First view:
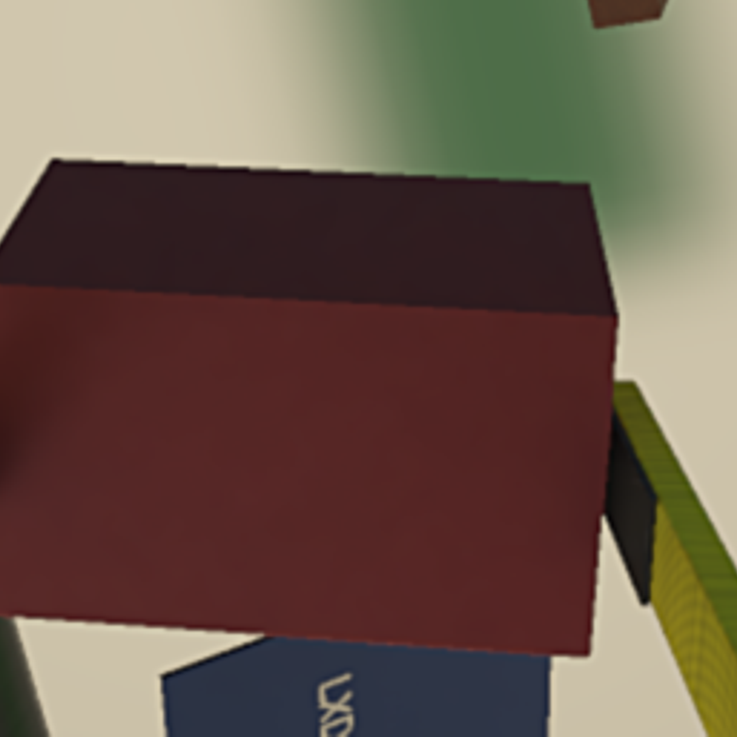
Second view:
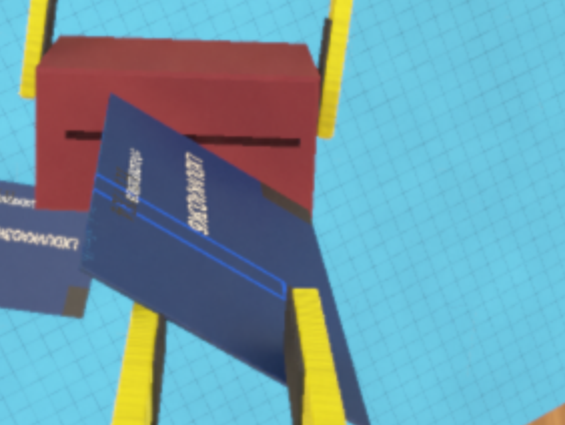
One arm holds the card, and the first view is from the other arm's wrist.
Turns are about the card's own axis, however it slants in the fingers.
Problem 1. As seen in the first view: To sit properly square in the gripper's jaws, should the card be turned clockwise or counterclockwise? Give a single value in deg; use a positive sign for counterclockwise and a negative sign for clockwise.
-31

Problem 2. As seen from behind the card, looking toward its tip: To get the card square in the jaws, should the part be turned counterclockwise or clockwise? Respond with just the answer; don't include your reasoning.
counterclockwise

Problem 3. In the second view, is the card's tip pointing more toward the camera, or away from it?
away
